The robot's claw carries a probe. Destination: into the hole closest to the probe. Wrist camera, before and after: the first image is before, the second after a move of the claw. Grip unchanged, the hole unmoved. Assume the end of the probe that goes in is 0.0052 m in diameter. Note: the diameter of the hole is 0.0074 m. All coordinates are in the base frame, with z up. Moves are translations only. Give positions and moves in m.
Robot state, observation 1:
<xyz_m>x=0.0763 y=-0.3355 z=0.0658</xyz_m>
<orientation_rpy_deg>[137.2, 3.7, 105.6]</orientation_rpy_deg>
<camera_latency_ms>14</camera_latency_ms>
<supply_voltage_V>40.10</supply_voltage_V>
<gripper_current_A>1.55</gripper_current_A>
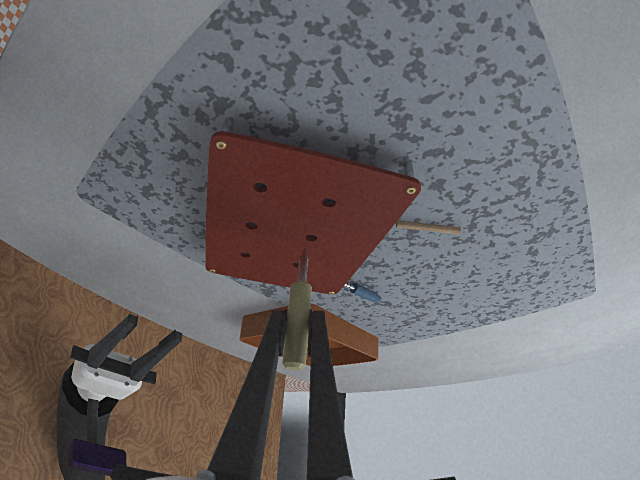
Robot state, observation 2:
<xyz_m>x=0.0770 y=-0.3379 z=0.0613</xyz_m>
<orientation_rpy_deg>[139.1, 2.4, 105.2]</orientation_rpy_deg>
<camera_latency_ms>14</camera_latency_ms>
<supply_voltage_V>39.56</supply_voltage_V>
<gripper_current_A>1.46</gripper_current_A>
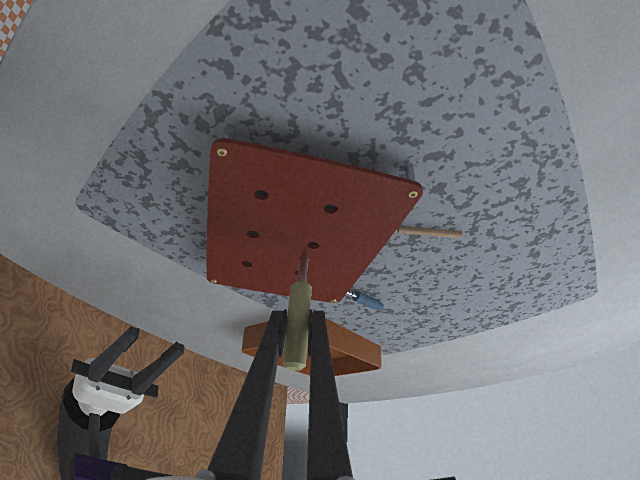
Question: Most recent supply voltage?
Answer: 39.56 V
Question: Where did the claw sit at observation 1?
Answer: x=0.0763 y=-0.3355 z=0.0658
